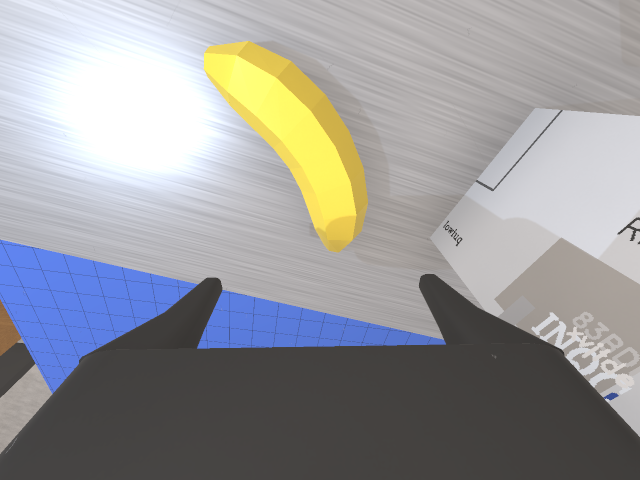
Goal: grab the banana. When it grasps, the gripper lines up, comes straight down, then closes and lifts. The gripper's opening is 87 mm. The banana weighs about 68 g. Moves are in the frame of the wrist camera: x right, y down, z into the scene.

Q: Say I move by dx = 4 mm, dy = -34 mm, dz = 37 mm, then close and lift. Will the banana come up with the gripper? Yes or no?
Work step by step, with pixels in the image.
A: Open fingertips: (251, 215) and (401, 213)
Their height above the table: 9 mm
Way in: clear.
The fingers overlap it by 19 mm from their tips.
Width at the pads: 30 mm
Once gripped, the pads press on it about 10° from head-on.
Weight: about 68 g
Center of mass: (309, 155), 37 mm horizontally from the middle of where it's gripped
The pads can hold that.
Answer: Yes

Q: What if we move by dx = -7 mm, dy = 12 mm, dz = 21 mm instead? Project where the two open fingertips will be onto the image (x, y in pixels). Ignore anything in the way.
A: (223, 300) and (391, 297)

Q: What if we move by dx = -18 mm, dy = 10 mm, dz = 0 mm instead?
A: (180, 306) and (378, 303)

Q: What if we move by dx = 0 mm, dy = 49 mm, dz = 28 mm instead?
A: (240, 364) and (400, 362)

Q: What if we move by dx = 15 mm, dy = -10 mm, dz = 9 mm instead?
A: (261, 260) and (444, 258)

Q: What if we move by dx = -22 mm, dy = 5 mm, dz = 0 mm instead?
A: (172, 296) and (370, 293)

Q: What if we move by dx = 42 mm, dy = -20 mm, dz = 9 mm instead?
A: (316, 238) and (500, 235)
